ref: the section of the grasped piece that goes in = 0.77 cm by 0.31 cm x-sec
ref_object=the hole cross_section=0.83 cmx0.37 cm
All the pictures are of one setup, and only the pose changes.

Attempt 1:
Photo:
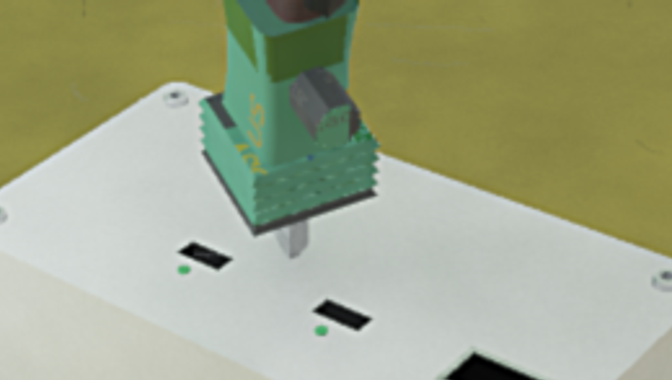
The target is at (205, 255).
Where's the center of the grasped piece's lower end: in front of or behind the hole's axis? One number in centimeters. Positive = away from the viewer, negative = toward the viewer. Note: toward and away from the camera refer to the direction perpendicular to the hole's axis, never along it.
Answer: -0.1
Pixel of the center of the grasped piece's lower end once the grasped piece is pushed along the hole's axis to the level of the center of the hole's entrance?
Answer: (288, 254)
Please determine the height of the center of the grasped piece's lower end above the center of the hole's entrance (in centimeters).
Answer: 0.1

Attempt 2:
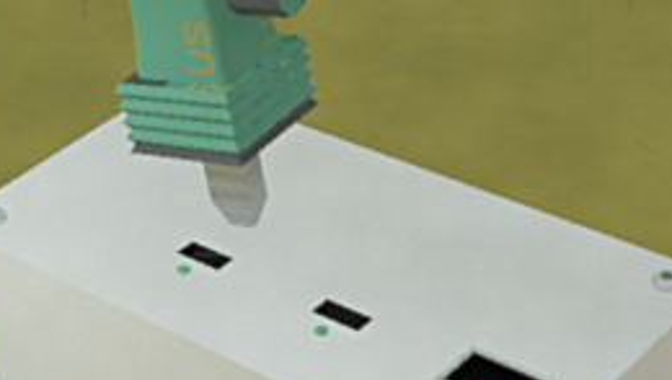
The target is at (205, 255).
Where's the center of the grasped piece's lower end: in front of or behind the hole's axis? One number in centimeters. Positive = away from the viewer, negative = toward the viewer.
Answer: -0.6
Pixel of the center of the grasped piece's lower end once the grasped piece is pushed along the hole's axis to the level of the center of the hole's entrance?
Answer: (248, 276)
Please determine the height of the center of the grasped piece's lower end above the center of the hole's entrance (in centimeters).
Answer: 0.9

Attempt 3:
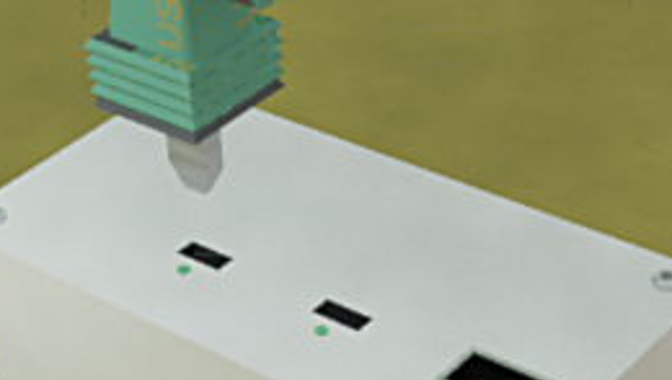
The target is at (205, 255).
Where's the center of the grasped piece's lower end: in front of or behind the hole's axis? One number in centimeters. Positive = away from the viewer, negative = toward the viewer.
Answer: 0.0
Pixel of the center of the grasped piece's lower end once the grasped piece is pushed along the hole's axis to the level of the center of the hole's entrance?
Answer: (205, 256)
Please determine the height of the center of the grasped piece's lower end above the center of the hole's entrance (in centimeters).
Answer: 1.1

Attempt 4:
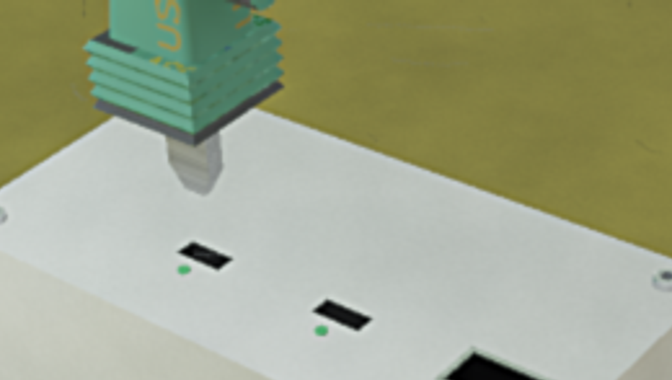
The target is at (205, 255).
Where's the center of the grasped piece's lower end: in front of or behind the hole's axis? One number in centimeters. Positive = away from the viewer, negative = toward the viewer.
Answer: 0.0
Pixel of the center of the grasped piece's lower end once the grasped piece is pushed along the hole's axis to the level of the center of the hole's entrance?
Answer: (205, 255)
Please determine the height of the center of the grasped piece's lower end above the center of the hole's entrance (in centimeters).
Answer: 1.1

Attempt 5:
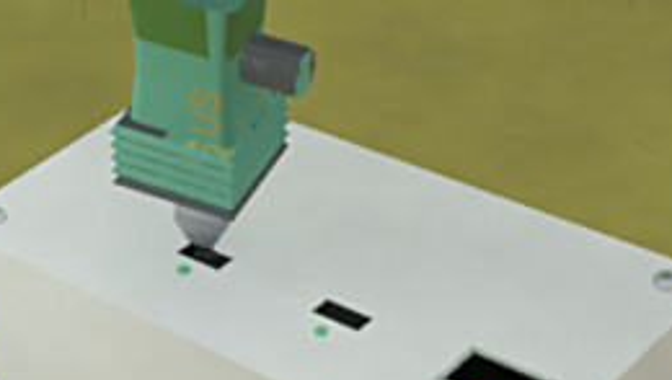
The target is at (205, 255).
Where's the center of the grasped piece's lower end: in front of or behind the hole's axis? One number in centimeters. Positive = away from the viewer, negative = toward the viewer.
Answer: +0.3
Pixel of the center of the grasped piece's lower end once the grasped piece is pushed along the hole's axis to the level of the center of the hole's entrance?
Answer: (203, 245)
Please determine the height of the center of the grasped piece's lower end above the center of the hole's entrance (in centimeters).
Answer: 0.0

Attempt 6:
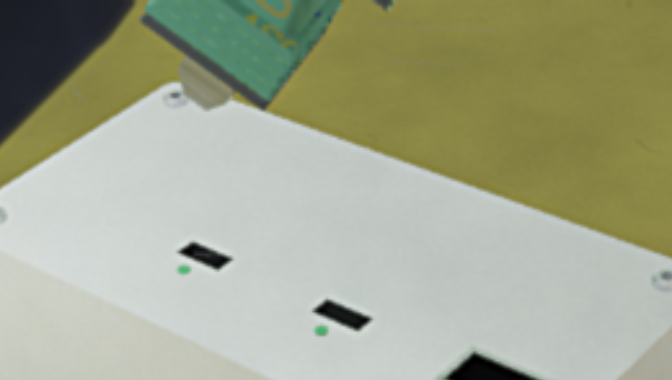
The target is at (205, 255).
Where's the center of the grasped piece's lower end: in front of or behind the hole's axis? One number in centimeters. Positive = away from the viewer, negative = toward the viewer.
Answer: -0.3
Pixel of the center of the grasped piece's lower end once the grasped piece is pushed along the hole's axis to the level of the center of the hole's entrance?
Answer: (213, 267)
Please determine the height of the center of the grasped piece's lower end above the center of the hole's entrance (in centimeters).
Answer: 2.7

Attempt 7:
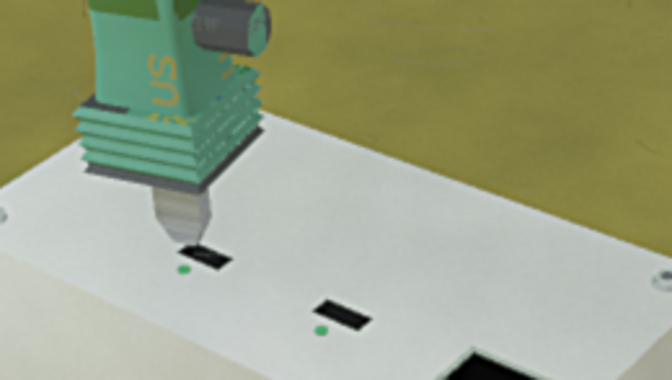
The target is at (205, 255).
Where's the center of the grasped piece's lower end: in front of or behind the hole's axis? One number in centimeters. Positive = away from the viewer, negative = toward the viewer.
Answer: -0.1
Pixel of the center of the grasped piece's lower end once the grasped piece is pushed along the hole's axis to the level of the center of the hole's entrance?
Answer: (189, 262)
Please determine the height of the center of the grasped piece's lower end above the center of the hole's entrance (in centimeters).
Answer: 0.4

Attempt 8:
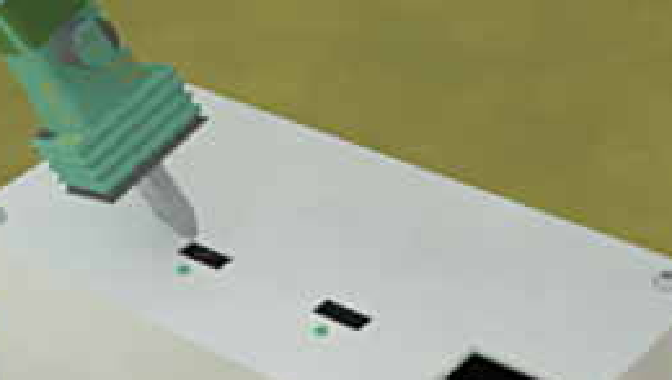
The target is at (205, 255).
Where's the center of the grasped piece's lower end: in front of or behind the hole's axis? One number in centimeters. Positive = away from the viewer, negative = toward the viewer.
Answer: +0.4
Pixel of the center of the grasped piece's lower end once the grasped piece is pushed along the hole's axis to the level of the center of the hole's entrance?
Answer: (191, 241)
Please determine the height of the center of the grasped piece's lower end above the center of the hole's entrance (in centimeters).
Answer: 0.1
